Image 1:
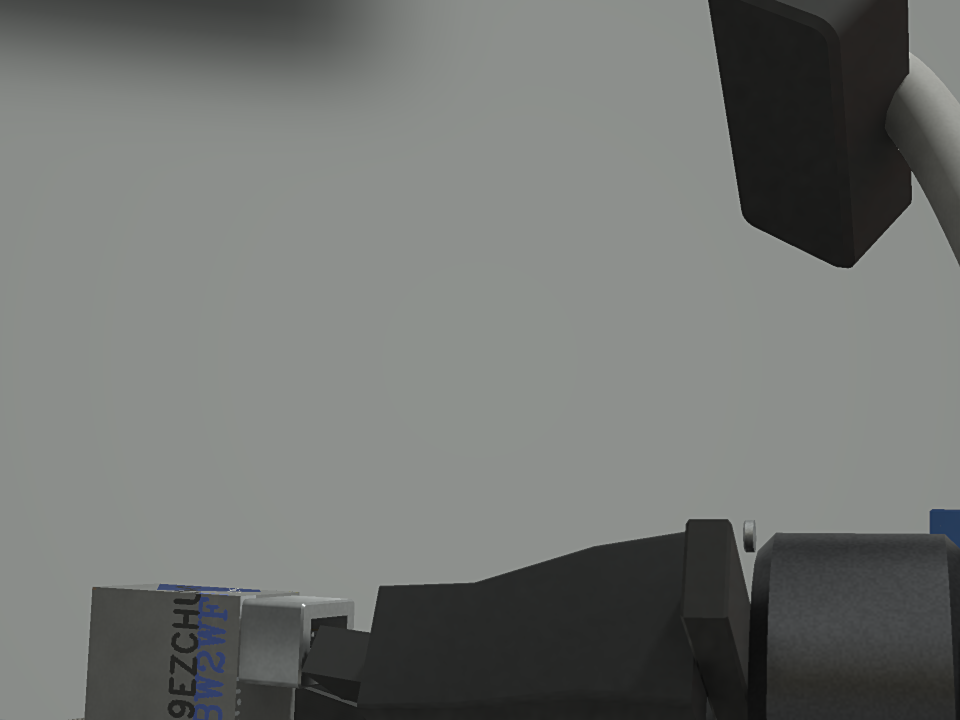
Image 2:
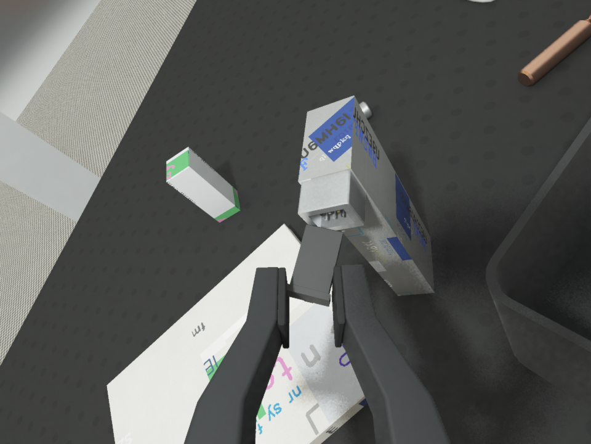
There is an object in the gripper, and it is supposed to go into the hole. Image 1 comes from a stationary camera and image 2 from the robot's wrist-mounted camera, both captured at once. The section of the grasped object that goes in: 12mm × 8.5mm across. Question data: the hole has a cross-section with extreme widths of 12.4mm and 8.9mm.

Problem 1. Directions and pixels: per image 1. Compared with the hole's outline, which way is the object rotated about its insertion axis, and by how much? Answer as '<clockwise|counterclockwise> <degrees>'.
clockwise 27
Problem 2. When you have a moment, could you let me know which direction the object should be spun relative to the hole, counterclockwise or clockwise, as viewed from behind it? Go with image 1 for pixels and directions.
Counterclockwise
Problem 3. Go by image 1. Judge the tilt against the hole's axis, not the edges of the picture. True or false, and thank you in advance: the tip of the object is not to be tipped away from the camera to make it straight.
True
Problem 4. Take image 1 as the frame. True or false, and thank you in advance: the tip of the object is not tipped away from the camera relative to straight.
False
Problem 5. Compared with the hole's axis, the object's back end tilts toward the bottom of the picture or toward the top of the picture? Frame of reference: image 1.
Down
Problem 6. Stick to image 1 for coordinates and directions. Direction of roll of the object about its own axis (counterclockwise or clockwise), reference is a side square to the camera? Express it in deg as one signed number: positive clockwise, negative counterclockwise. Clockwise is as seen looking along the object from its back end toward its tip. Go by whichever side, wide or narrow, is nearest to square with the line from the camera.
17
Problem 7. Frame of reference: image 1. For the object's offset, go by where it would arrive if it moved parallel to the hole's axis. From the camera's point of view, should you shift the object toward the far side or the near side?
The far side
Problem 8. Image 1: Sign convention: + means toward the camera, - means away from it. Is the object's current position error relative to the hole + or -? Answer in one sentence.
The error is +.
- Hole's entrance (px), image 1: (328, 642)
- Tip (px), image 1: (329, 662)
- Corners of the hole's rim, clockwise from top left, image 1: (311, 618), (347, 615), (345, 665), (308, 671)
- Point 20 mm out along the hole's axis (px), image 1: (430, 650)
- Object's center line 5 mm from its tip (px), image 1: (351, 665)
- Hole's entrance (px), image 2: (331, 219)
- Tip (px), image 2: (324, 232)
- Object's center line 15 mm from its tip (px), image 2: (313, 275)
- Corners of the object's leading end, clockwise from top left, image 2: (306, 223), (343, 231), (342, 241), (307, 233)
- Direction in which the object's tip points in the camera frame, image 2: [0.26, -0.89, 0.37]
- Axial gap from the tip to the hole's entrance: 2.6 mm
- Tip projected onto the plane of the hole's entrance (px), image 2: (325, 226)
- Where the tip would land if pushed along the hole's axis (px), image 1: (317, 661)
